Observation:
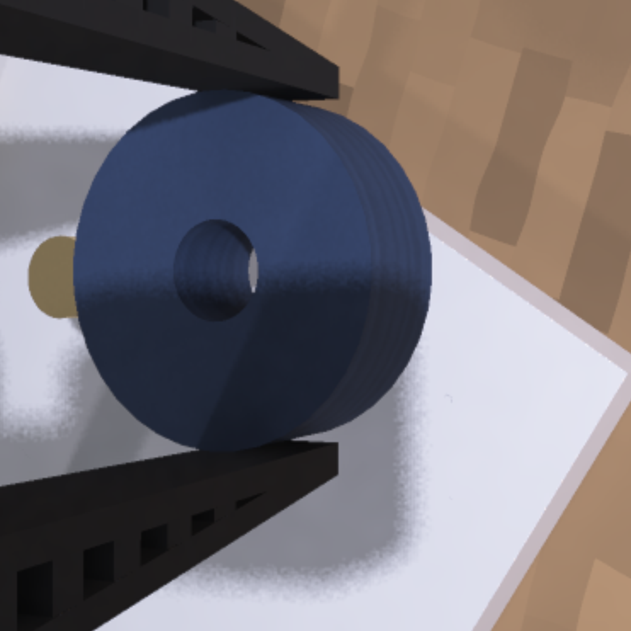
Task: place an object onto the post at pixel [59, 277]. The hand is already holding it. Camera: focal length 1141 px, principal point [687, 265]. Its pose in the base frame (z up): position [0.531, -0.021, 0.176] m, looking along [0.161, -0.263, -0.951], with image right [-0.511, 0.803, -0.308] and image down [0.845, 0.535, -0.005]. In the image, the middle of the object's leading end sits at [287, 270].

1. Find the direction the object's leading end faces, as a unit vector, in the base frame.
[0.00, 0.00, -1.00]

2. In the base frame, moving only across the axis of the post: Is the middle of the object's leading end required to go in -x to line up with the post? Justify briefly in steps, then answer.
Move down in the image ≈ 0.8 mm, along [0.84, 0.54, 0.00]
Move away from the camera ≈ 39.2 mm, along [0.54, -0.84, 0.00]
x: 0.8 × 0.84 + 39.2 × 0.54 = 21.8 mm
=> no

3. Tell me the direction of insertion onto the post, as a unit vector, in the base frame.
[0.00, 0.00, -1.00]

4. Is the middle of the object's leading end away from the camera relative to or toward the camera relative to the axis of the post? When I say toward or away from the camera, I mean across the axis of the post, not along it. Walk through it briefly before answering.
Leading end at [287, 270], post at [59, 277]
Gap along the axis ≈ 0.2 mm
Pushed straight on, it lands at [288, 270]
Its miss has a component of 228.4 px toward the camera
Scale that way ≈ 5.83 px/mm
Offset = 228.4 / 5.83 = 39.2 mm
=> toward

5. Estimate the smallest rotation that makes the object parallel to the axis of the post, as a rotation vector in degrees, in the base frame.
[0, 0, 0]

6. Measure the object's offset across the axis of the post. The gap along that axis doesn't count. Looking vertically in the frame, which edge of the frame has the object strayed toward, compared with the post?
The top edge

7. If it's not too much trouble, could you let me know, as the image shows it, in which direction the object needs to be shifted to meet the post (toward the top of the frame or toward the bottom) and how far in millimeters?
Toward the bottom of the frame, 0.8 mm

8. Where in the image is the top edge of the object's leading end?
[287, 105]

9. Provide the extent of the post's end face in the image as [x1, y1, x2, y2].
[27, 236, 92, 318]

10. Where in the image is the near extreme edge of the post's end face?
[92, 277]

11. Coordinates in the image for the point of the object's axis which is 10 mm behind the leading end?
[236, 270]

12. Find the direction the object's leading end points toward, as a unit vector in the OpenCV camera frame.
[0.31, 0.01, 0.95]

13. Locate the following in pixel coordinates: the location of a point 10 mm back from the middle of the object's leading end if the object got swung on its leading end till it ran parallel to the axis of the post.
[236, 270]

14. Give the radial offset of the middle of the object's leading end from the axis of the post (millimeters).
39.2 mm
